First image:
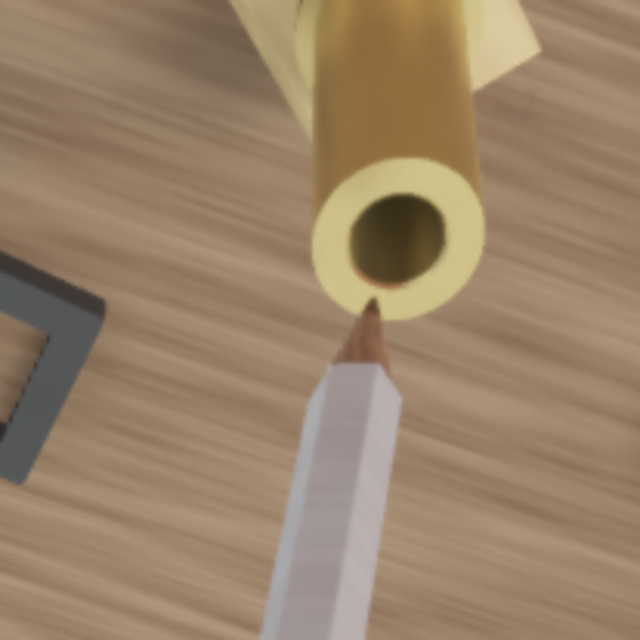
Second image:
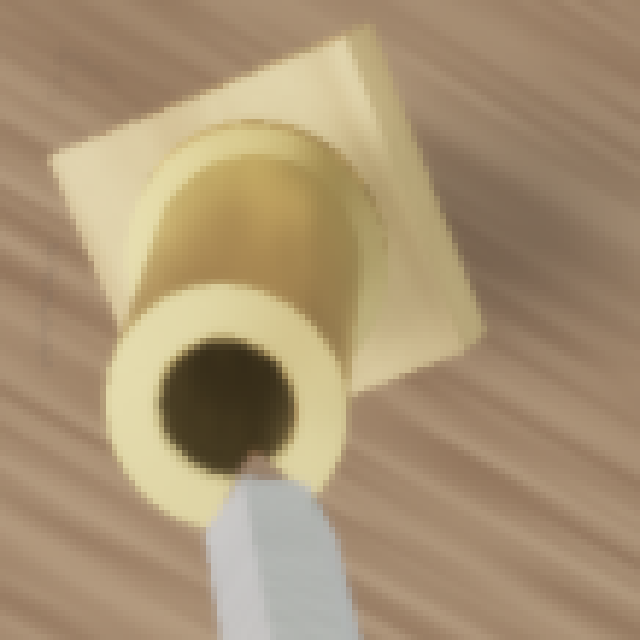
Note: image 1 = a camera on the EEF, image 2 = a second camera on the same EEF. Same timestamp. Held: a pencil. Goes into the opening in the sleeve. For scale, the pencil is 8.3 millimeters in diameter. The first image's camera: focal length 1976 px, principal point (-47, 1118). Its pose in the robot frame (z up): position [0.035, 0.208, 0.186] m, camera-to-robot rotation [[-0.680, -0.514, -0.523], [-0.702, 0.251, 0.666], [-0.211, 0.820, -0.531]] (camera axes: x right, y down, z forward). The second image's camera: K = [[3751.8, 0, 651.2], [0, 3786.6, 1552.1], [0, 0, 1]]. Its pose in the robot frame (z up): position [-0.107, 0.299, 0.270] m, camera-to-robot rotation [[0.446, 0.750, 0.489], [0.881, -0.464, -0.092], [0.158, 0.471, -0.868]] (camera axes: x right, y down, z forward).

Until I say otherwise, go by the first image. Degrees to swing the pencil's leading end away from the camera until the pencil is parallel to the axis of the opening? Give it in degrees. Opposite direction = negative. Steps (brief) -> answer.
Leading end at (373, 300)
30 mm back along its center line: (339, 485)
If it were straight, that would be at (378, 489)
The difference has a component of 7.4 px nearer to the camera
At about 9.96 px/mm, that's 7.4 / 9.96 = 0.7 mm
Its back end leans asin(0.7 / 30) = 1° that way, so its leading end points further from the camera
Answer: -1

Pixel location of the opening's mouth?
(397, 242)

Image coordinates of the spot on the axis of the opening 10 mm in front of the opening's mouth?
(399, 297)

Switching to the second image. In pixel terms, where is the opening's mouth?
(226, 409)

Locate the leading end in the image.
(254, 456)

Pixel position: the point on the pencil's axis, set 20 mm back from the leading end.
(274, 552)

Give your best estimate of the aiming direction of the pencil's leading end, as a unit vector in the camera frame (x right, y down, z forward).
[-0.15, -0.54, 0.83]

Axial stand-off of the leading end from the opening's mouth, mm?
10.3 mm

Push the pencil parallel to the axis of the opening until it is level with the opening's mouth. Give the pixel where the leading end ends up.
(262, 416)

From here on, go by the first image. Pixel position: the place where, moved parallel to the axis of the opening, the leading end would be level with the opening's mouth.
(371, 243)
